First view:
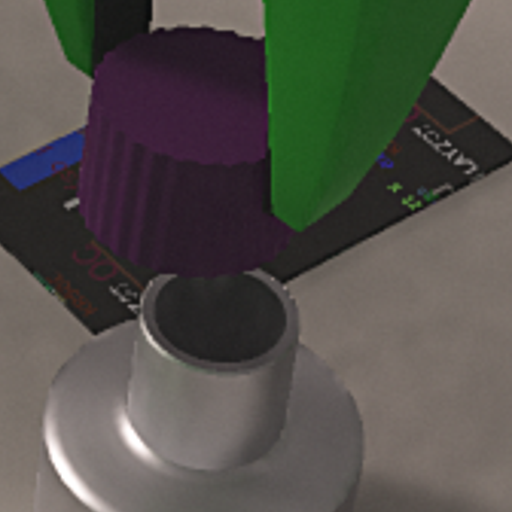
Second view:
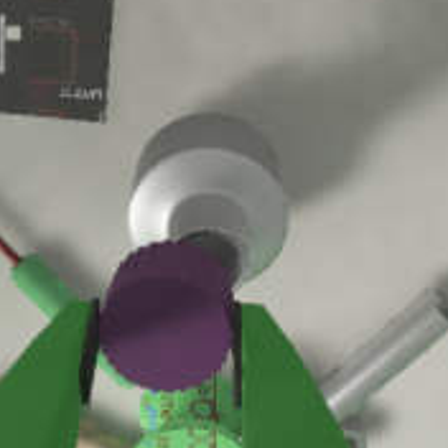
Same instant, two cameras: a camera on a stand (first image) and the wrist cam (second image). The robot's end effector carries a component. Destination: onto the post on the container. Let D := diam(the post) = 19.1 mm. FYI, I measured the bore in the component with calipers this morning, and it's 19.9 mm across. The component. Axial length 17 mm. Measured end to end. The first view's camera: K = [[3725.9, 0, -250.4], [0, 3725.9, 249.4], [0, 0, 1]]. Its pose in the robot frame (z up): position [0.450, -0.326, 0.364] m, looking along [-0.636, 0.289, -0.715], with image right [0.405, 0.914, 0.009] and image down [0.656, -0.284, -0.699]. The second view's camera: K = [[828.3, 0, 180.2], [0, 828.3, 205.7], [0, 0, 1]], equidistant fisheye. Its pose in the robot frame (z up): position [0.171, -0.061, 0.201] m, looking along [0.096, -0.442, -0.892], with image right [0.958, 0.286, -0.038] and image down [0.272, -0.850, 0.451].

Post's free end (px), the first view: (219, 314)
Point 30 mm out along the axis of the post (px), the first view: (246, 131)
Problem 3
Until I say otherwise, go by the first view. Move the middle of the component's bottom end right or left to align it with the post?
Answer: Right
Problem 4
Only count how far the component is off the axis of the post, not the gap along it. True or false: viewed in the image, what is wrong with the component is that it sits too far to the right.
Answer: False
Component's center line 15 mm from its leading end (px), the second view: (164, 332)
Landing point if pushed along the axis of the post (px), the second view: (174, 265)
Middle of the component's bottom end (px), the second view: (171, 296)
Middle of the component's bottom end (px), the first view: (186, 206)
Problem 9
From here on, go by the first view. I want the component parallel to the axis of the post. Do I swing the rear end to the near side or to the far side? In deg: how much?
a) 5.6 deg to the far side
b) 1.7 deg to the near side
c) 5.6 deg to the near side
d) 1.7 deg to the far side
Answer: c
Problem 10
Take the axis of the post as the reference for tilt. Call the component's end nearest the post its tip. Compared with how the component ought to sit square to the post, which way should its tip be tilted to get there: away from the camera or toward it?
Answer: Away from the camera
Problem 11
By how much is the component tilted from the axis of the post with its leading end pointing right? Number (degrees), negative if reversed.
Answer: -1.5
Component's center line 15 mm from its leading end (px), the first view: (203, 105)
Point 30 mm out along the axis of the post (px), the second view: (205, 347)
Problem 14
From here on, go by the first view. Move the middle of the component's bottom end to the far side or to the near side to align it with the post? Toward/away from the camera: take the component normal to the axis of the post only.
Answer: Near side
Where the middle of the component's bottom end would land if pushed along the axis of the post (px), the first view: (177, 280)
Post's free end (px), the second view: (207, 266)
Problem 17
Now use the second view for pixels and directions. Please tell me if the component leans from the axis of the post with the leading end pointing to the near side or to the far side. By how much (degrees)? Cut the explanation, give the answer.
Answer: Far side, 5.2 deg
